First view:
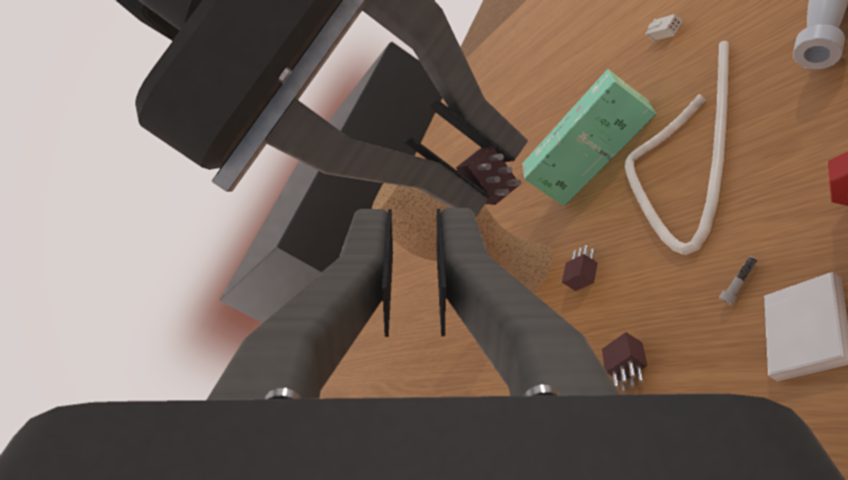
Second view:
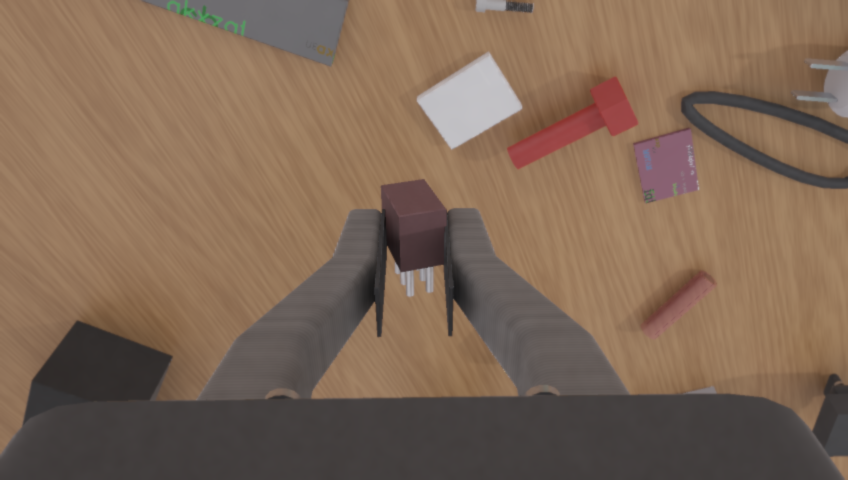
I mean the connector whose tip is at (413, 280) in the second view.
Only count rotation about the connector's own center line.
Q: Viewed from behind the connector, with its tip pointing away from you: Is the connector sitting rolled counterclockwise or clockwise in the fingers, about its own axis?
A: counterclockwise
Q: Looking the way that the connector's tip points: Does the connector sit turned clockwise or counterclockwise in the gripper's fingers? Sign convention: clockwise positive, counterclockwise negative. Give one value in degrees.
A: -17.1
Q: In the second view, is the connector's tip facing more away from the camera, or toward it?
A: away
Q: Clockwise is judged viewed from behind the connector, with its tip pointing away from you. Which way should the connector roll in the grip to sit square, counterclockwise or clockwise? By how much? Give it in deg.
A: clockwise, 17.1°
